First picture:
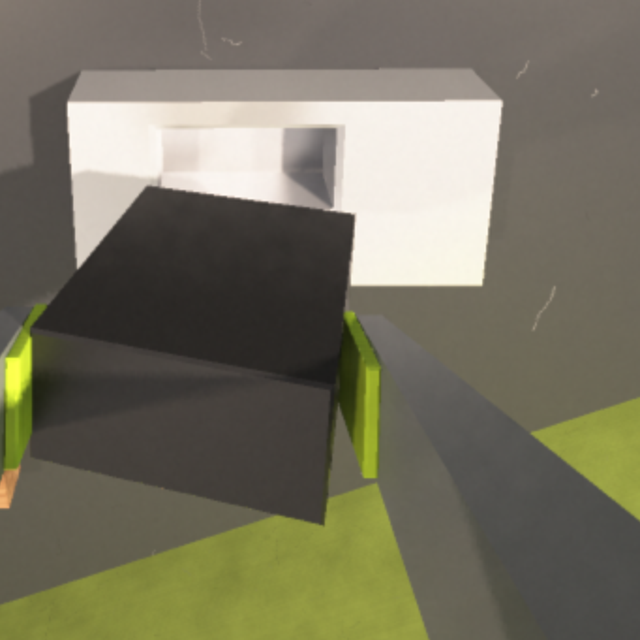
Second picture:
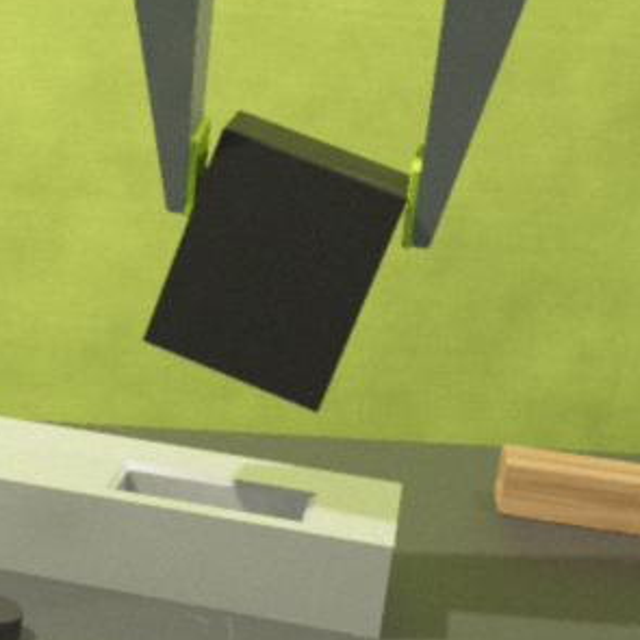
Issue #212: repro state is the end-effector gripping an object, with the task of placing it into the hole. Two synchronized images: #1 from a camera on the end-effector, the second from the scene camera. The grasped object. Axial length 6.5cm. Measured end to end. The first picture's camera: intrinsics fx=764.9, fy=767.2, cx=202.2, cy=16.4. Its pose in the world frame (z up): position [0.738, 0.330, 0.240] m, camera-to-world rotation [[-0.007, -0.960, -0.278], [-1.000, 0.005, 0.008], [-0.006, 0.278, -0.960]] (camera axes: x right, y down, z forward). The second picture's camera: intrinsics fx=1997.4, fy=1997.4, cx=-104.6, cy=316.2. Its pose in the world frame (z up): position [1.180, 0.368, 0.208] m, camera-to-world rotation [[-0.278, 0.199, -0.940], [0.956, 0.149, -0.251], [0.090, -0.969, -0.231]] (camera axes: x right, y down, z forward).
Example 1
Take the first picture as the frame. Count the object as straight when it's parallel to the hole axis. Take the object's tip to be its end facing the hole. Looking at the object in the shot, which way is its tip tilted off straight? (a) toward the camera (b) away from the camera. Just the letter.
b

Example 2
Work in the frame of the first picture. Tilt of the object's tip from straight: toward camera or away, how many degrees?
Away, 7°

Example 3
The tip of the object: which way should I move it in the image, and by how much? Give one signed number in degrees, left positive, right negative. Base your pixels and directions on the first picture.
13°

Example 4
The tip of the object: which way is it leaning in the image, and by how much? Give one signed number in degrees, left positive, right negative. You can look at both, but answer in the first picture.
-13°

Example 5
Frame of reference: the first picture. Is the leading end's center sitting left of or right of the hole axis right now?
left

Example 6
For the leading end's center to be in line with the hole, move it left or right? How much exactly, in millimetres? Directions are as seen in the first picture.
right, 2 mm

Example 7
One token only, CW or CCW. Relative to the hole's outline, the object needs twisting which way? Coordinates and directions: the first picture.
CCW

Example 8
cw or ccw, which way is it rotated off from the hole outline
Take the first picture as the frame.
cw
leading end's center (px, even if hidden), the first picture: (246, 246)
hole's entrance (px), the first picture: (246, 172)
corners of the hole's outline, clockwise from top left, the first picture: (155, 131), (338, 130), (334, 212), (157, 213)
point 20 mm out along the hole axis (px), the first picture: (250, 208)
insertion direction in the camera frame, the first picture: [0.01, -0.28, 0.96]
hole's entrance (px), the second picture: (212, 490)
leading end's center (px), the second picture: (236, 363)
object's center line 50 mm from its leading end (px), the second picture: (301, 202)
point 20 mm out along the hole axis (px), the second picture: (221, 423)
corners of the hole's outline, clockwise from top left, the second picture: (128, 462), (309, 493), (301, 520), (113, 487)
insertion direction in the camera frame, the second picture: [-0.09, 0.97, 0.23]
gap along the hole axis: 38 mm
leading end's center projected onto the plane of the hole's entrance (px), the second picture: (219, 491)
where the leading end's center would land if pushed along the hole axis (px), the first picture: (239, 173)
